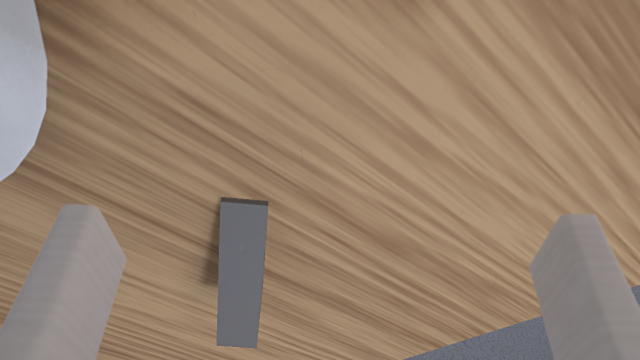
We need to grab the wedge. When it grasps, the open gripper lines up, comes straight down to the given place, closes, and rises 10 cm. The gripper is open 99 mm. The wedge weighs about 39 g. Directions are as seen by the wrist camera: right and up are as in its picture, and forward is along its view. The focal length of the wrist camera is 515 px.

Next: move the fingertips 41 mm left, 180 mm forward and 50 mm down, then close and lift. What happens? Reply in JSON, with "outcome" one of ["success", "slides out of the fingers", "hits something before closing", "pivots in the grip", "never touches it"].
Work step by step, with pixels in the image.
Open fingertips: (167, 288) and (338, 292)
Their height above the table: 11 mm
Way in: clear.
The fingers overlap it by 28 mm from their tips.
Width at the pads: 23 mm
Once gripped, the pads press on it head-on.
Weight: about 39 g
Center of mass: (241, 280), 17 mm horizontally from the middle of where it's gripped
The pads can hold that.
Answer: {"outcome": "success"}

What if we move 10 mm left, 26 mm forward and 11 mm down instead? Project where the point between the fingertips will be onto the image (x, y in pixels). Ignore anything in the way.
(289, 269)
